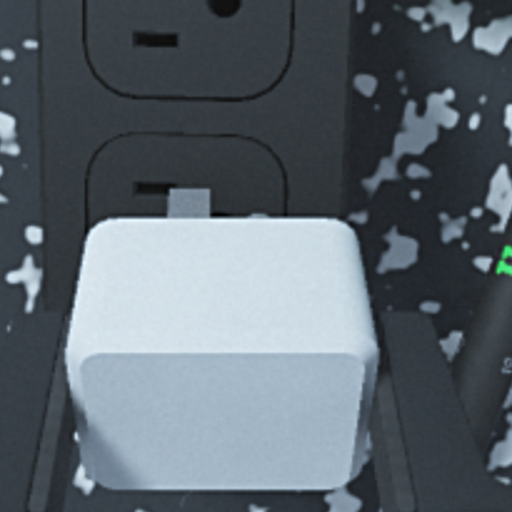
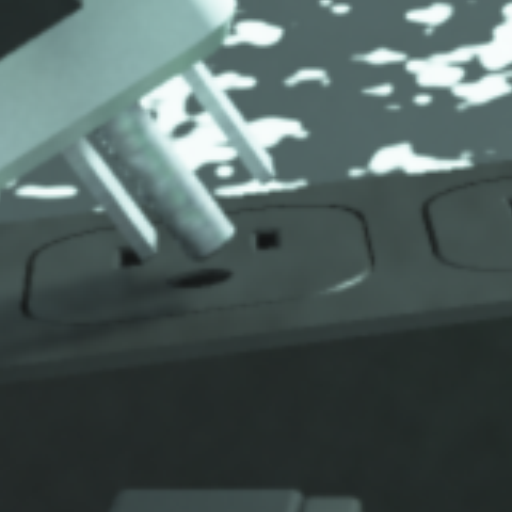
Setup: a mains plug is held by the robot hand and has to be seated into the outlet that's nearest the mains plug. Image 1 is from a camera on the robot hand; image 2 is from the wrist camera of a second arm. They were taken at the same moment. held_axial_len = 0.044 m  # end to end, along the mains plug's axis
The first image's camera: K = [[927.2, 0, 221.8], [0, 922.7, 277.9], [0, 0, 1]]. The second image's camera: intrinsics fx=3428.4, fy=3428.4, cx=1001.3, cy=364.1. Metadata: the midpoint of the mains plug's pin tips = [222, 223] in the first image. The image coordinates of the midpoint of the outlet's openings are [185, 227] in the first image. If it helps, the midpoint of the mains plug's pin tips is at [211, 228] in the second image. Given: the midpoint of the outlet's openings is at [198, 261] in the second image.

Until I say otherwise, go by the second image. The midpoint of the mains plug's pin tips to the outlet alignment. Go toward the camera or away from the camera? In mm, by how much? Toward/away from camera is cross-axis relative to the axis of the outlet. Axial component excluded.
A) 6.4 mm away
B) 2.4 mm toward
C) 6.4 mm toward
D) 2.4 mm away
A

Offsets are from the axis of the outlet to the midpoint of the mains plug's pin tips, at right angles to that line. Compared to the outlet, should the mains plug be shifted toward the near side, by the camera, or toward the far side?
Toward the far side, 6.4 mm.

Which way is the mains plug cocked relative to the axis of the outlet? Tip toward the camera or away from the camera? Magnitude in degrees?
Away, 3°

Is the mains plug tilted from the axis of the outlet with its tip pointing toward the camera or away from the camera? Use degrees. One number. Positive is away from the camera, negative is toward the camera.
3

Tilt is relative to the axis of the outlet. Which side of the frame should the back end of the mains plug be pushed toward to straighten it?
Right

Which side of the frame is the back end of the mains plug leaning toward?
Left

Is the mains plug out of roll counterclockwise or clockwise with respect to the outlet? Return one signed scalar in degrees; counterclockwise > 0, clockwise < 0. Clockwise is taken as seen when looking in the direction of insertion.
1
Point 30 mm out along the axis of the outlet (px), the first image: [166, 265]
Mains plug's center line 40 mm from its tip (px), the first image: [222, 405]
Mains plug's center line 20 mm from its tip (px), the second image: [80, 50]
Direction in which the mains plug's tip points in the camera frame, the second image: [0.48, 0.77, 0.42]
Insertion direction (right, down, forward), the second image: [0.07, 0.95, 0.31]
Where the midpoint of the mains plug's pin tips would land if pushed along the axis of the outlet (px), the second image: [218, 277]
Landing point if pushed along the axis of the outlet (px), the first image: [223, 218]

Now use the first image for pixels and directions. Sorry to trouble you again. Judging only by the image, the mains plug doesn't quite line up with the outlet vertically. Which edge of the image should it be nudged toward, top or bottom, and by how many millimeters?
Bottom, 1.6 mm

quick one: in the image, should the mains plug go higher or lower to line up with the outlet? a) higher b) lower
b

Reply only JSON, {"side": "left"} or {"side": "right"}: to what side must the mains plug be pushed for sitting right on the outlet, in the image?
{"side": "left"}

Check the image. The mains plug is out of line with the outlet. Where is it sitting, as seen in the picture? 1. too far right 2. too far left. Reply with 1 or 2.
1
